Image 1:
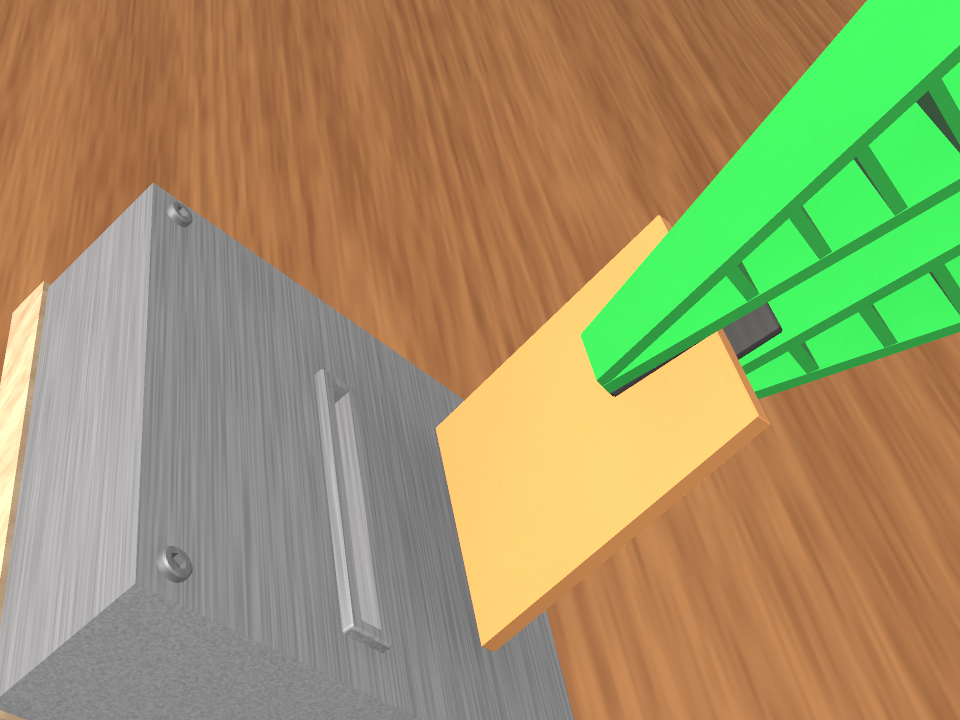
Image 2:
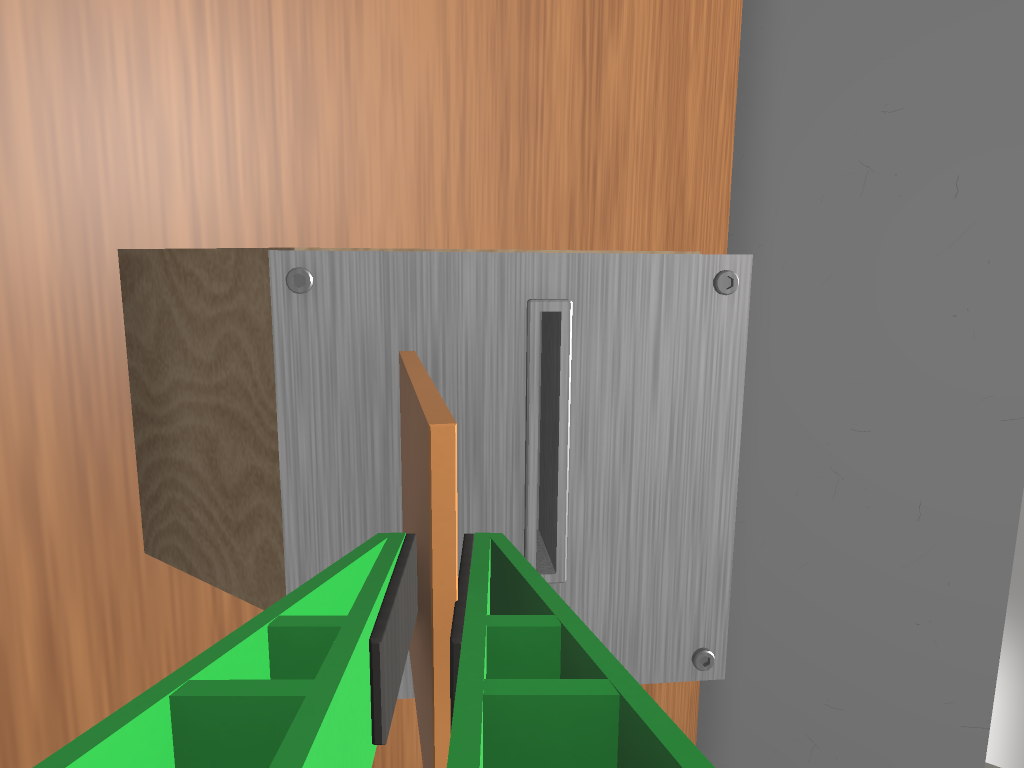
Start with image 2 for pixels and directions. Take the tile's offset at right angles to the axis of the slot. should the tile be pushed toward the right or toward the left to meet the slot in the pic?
toward the right

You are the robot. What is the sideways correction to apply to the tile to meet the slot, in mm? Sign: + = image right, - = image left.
+28 mm

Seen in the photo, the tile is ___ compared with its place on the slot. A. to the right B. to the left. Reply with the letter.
B

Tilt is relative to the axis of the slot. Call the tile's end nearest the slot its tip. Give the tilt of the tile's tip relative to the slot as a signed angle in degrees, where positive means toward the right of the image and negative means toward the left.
-5°

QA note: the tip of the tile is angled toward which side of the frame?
Left

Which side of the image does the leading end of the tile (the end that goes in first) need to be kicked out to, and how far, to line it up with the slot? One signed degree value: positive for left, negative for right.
-5°

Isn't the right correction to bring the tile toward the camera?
Yes

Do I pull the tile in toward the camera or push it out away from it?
Pull it in toward the camera, 1 mm.
